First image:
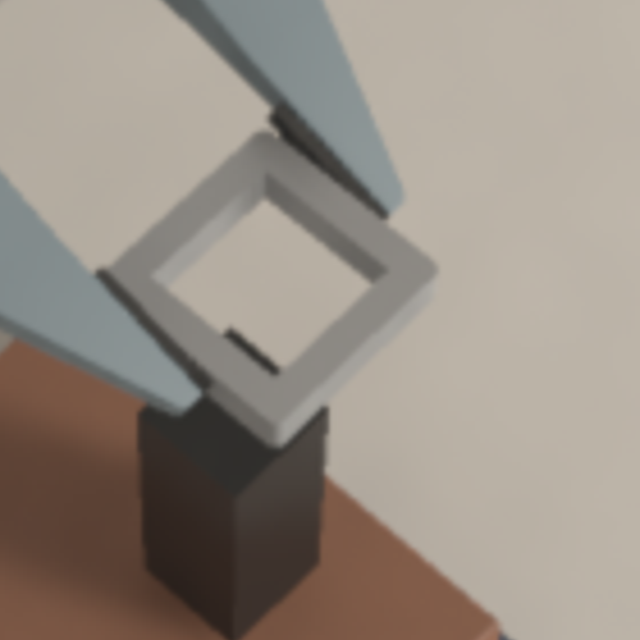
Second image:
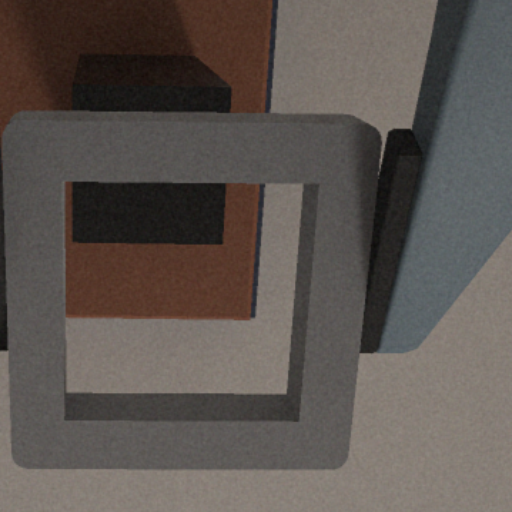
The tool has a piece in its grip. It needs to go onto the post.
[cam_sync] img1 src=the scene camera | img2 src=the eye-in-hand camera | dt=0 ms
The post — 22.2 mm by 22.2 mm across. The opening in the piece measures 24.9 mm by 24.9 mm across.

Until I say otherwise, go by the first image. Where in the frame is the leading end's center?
(269, 299)

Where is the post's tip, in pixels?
(233, 410)

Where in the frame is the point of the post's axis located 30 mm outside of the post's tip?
(234, 322)

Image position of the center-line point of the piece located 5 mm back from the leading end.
(269, 282)

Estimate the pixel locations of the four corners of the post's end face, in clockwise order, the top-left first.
(136, 412), (230, 325), (329, 408), (235, 498)

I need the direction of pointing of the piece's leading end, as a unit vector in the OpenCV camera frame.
[0.00, 0.45, 0.89]

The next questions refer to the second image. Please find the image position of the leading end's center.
(180, 285)

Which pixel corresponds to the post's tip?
(149, 167)

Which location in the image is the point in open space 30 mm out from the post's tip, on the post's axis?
(161, 210)

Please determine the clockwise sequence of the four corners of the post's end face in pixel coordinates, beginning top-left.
(72, 84), (231, 87), (222, 244), (72, 242)

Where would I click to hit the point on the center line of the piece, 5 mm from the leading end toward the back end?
(184, 298)

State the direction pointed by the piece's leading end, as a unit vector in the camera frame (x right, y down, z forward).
[-0.02, -0.39, 0.92]

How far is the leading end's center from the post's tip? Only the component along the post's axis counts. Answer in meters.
0.0424 m

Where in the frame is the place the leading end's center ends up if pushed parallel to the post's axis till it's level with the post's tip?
(160, 206)

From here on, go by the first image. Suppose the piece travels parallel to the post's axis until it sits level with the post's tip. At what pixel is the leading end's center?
(265, 425)

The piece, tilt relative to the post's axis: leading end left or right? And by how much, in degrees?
0°

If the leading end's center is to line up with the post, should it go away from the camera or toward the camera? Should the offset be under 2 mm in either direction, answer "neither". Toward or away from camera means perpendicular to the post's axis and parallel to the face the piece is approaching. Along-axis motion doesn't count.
away

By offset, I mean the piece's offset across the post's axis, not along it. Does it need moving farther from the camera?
Yes.

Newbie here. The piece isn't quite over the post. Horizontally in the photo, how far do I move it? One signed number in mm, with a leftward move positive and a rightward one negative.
+5.3 mm

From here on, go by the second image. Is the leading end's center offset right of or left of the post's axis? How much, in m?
right, 0.0015 m

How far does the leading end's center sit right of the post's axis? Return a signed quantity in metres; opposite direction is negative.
0.0015
